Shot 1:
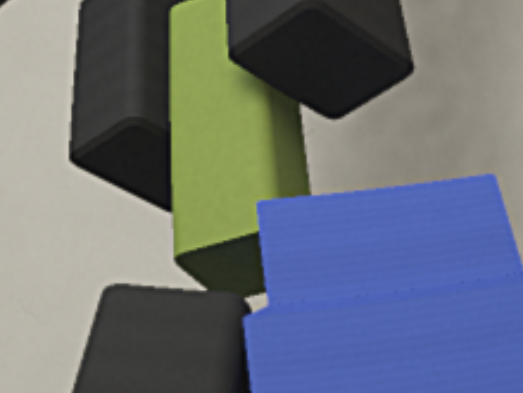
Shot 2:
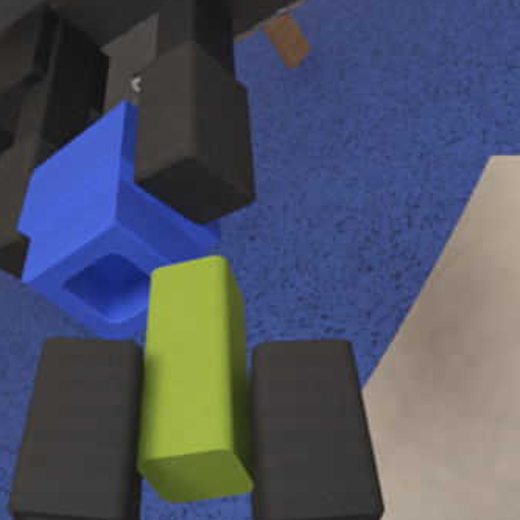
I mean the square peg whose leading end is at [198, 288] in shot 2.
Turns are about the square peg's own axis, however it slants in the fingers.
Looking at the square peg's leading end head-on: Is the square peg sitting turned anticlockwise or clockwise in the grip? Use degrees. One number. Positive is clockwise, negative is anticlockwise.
18.2
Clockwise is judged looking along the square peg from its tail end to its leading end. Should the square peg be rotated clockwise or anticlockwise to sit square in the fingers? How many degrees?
clockwise, 18.2°
